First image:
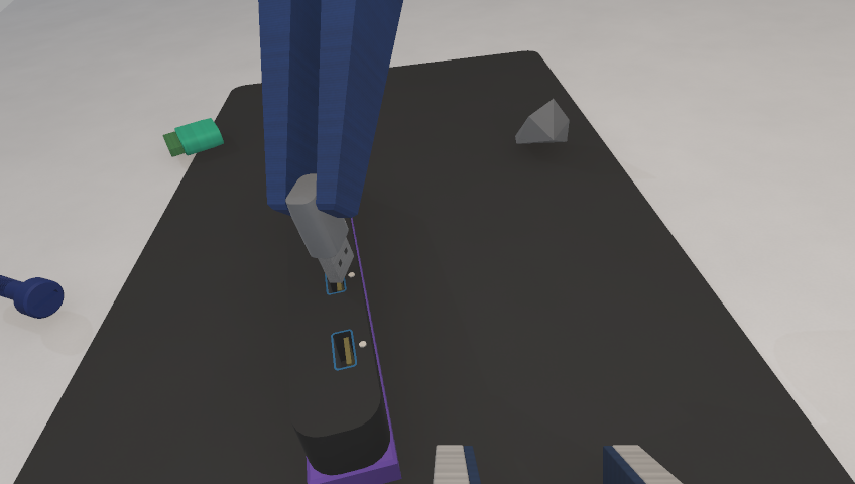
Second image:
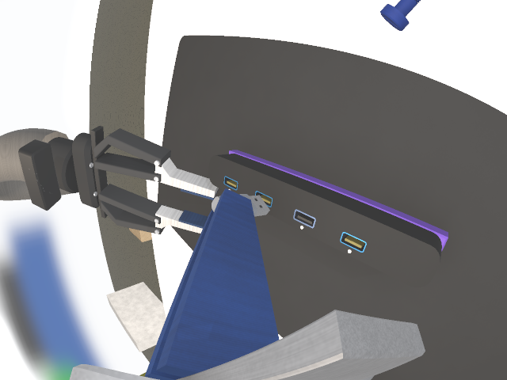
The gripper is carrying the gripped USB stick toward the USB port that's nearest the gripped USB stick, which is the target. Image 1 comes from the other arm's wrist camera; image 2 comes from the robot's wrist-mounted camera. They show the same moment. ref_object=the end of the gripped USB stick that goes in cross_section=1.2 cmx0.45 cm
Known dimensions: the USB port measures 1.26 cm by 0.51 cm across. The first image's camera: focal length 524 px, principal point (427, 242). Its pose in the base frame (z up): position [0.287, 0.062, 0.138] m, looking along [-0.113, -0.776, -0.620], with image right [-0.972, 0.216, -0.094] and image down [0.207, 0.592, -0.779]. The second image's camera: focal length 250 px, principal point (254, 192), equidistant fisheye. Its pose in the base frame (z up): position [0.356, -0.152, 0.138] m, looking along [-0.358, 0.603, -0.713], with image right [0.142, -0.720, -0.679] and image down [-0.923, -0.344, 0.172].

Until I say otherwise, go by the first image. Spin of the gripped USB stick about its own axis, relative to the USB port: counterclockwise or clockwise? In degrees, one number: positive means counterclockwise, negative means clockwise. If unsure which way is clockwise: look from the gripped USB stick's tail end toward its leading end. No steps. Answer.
-26

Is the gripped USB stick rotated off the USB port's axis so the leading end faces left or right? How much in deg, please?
7° right

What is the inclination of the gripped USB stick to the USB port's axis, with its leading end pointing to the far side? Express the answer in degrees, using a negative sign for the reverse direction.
+3

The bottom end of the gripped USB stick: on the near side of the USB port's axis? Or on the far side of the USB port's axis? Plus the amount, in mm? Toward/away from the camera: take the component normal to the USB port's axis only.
1.6 mm to the far side
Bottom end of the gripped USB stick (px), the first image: (342, 269)
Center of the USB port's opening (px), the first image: (335, 279)
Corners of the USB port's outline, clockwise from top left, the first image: (325, 268), (341, 264), (344, 290), (328, 294)
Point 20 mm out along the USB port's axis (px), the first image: (321, 229)
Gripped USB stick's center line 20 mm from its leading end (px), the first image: (321, 223)
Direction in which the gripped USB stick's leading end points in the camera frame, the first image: [0.20, 0.72, 0.67]
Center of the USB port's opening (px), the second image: (263, 198)
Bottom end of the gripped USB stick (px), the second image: (263, 204)
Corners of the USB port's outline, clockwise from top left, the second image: (256, 191), (272, 198), (270, 206), (255, 199)
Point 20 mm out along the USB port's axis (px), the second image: (239, 205)
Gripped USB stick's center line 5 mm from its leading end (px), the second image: (257, 205)
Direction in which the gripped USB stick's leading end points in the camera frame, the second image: [0.70, -0.04, 0.72]
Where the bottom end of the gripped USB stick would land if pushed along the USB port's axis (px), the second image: (264, 204)
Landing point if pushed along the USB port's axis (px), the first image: (343, 273)
